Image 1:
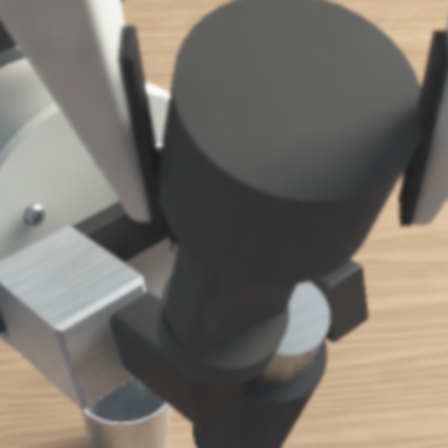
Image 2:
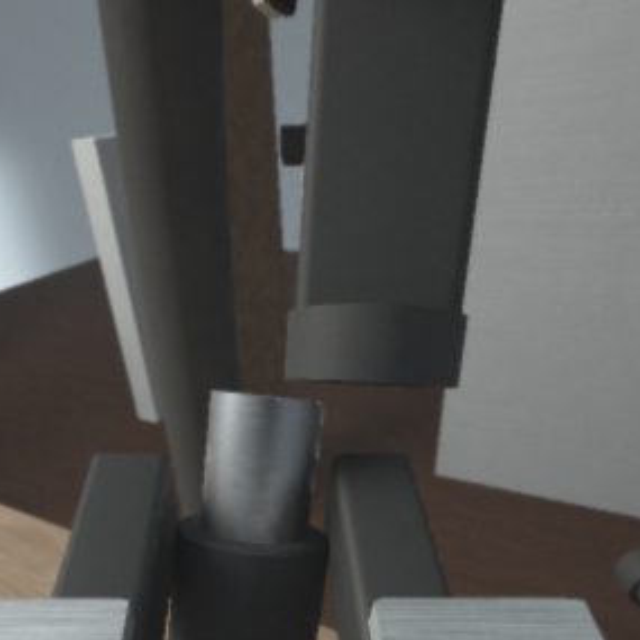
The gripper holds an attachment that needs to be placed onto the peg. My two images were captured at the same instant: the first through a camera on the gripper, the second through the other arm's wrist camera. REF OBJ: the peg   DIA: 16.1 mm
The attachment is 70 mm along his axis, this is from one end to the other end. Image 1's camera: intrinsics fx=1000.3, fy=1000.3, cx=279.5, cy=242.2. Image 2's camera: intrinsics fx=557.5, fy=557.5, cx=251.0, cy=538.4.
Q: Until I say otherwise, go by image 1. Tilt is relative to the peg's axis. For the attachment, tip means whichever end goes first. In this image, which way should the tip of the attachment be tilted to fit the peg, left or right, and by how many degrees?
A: Right, 1.6 degrees

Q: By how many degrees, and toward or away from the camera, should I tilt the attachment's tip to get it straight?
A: 3.2 degrees, away from the camera.

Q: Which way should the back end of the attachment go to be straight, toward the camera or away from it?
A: Toward the camera, by 3.2°.

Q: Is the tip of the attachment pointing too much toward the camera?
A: Yes

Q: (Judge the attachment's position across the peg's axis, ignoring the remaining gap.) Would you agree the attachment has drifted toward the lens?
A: Yes

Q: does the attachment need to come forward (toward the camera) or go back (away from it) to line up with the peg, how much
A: back, 8 mm

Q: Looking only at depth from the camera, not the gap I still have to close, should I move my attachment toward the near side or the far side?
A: Toward the far side.

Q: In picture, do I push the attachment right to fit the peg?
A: Yes

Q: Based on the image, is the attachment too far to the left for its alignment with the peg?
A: Yes
